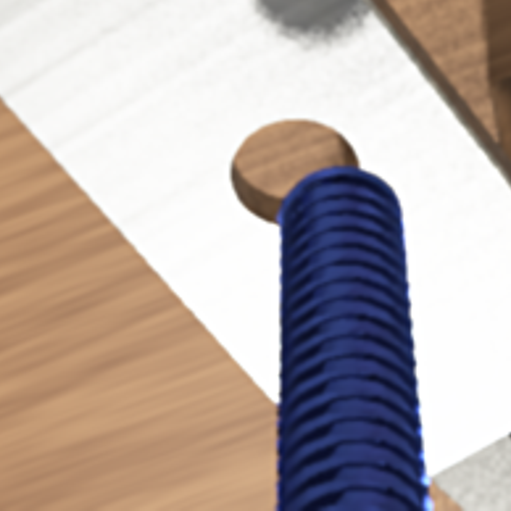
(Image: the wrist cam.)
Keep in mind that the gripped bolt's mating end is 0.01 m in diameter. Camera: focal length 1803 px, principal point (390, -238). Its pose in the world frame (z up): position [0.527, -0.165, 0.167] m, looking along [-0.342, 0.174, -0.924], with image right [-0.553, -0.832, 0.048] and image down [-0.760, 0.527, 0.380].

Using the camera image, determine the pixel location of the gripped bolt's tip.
(341, 214)
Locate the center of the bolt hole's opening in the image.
(295, 174)
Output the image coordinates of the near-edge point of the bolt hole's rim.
(294, 118)
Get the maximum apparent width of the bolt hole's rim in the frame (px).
132 px
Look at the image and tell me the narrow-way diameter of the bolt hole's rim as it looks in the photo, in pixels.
110 px
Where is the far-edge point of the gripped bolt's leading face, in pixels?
(342, 264)
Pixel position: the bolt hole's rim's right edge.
(361, 172)
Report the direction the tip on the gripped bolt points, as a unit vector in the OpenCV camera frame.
[-0.05, -0.39, 0.92]
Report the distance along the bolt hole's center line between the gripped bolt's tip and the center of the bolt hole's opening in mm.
10.1 mm
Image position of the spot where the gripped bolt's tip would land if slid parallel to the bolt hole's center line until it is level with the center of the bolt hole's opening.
(339, 139)
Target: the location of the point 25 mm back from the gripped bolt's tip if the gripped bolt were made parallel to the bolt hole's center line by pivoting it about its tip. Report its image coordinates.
(350, 450)
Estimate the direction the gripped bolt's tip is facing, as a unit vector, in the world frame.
[0.01, 0.00, -1.00]
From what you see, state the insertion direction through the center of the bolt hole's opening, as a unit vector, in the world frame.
[0.00, 0.00, -1.00]
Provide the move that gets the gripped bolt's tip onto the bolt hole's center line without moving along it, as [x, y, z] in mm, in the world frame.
[-0.7, 4.9, 0.0]
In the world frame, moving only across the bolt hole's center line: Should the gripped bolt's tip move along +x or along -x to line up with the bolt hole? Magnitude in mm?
-x, 0.7 mm
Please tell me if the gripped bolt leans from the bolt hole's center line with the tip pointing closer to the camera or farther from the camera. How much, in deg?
0°
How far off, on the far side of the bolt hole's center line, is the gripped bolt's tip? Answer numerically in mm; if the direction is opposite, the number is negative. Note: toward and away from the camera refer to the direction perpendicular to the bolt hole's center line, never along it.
-3.3
